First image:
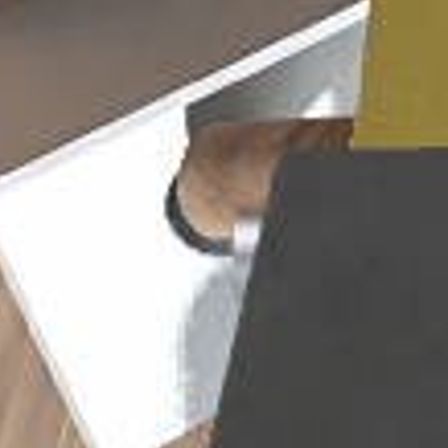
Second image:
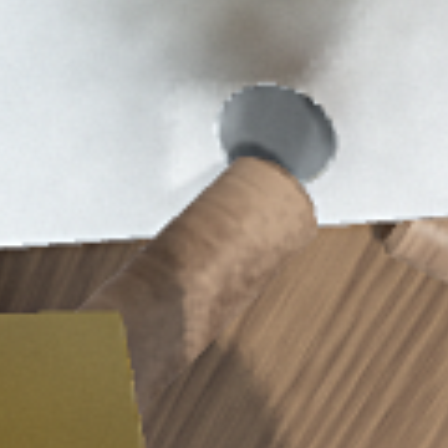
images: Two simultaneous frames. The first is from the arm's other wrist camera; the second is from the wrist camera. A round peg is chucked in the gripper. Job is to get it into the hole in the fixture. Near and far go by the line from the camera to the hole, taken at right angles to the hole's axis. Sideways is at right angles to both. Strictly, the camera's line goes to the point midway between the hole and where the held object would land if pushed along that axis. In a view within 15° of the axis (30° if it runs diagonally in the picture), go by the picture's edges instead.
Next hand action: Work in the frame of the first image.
Swing the round peg's back end 34° to the left and 8° away from the viewer, pivoting on its tip. Move the round peg 4 mm away from the viewer. Then push it straight in.
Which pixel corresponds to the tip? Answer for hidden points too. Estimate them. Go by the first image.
(213, 180)
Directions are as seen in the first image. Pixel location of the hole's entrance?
(226, 199)
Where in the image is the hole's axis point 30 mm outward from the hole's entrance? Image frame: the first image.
(297, 359)
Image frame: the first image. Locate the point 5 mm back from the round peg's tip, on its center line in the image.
(246, 179)
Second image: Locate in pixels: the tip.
(283, 190)
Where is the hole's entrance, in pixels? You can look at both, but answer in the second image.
(274, 136)
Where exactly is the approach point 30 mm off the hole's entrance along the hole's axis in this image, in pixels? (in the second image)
(210, 341)
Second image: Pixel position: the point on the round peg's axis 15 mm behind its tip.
(179, 291)
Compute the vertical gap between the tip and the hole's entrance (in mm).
3
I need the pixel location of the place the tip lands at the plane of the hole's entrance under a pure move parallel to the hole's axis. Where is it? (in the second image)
(289, 171)
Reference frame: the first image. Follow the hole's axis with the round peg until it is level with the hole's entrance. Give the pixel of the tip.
(207, 165)
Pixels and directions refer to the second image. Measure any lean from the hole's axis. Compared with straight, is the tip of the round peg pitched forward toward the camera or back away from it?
The tip is pitched forward toward the camera.
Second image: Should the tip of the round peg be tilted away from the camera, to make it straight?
Yes
